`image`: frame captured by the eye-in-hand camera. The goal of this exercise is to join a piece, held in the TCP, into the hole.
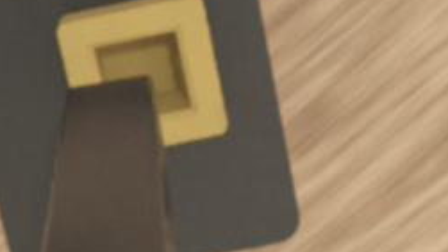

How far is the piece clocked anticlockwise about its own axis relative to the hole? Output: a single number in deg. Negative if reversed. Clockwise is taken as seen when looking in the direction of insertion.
-2
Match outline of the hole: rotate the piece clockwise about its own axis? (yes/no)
No
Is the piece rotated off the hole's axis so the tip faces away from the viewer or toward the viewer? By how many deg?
0°
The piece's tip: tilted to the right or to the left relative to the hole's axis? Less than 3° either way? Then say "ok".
ok
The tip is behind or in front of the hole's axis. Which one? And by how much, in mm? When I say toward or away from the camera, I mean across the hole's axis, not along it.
0 mm
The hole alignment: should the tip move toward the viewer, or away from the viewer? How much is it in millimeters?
0 mm
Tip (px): (116, 121)
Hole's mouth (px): (143, 80)
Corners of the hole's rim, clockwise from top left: (93, 49), (175, 32), (192, 110), (111, 127)
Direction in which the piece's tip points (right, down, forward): [0.01, -0.25, 0.97]
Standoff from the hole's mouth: 29 mm
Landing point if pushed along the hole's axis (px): (115, 83)
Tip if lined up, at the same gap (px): (147, 118)
